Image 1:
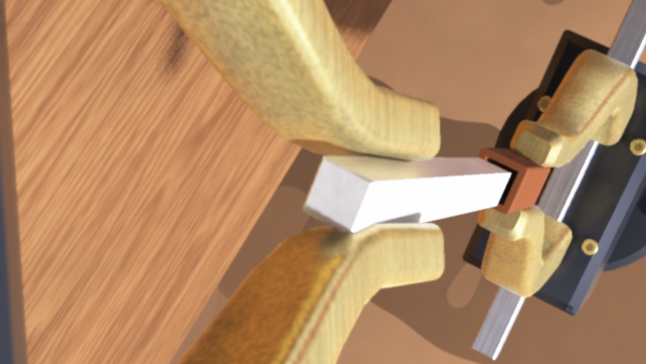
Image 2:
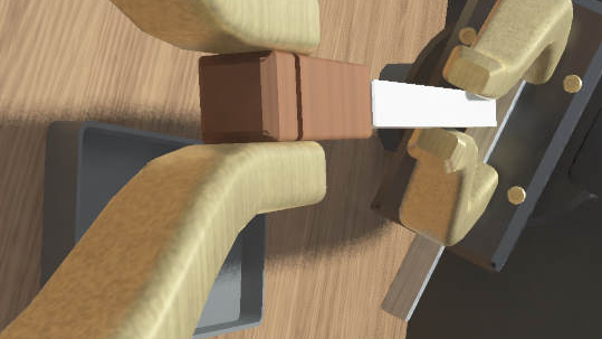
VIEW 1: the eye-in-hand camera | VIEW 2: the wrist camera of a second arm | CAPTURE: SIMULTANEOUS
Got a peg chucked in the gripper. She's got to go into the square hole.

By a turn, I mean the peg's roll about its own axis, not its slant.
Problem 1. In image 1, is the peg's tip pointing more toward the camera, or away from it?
away

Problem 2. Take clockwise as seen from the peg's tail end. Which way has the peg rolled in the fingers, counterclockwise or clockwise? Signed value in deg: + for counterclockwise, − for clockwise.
-28

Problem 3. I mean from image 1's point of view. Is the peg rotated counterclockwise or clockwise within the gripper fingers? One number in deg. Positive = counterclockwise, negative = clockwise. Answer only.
-28

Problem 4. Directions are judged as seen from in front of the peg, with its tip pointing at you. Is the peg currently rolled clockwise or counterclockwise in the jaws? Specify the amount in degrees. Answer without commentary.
28° counterclockwise

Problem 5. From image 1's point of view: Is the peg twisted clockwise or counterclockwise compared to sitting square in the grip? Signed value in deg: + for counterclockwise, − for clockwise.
-28
